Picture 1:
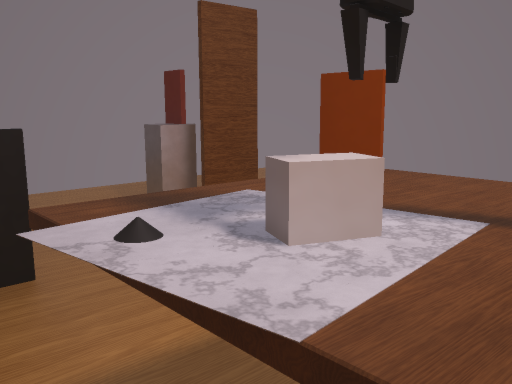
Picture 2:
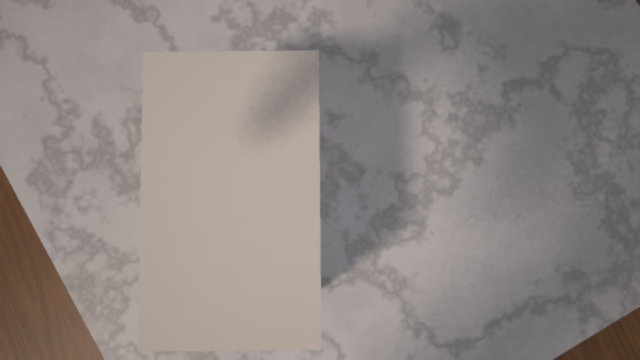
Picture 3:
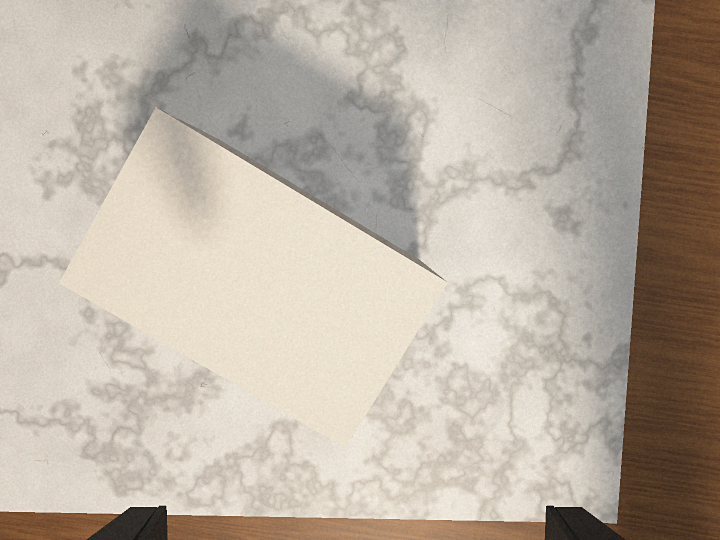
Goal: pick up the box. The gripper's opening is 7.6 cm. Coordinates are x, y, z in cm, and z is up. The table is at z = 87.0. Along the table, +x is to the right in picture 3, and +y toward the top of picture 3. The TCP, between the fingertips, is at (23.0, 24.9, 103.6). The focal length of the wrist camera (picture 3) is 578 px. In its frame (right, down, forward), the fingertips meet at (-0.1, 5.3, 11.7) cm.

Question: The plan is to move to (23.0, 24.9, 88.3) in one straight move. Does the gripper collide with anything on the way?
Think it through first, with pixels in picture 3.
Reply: Path of the gripper's tip: (356, 533) to (356, 350)
Height above the table: 16.6 cm to 1.3 cm
After 8.0 cm, a finger hits the box at (240, 387).
Answer: Yes

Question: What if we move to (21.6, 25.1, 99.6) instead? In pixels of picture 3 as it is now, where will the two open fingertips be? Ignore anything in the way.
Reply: (165, 441) and (445, 441)

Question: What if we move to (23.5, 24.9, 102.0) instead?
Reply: (209, 493) and (539, 493)
